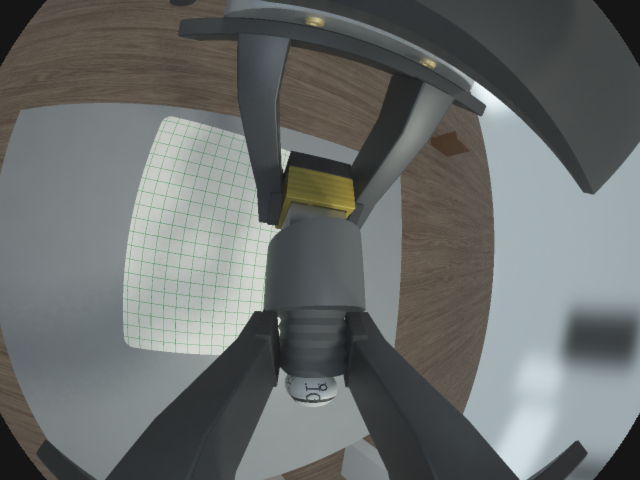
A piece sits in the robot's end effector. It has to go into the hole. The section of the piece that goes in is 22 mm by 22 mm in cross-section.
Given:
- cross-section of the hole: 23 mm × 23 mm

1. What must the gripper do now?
It's lined up and straight, so push it straight in.

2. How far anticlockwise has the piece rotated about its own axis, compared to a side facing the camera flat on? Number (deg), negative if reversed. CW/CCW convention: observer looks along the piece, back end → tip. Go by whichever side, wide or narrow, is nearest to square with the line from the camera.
-16

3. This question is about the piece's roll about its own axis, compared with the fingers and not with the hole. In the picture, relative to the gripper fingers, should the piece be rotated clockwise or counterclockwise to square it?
It should be rotated counterclockwise.

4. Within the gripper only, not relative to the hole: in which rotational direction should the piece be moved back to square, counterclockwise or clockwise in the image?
Counterclockwise

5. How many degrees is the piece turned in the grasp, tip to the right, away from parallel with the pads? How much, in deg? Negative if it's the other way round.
0
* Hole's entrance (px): [311, 219]
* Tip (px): [311, 219]
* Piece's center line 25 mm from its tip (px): [310, 277]
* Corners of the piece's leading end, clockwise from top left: [292, 202], [343, 211], [325, 233], [282, 226]
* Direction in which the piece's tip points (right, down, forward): [0.00, -0.92, 0.40]

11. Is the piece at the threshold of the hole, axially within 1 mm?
Yes
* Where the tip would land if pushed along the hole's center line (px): [311, 219]
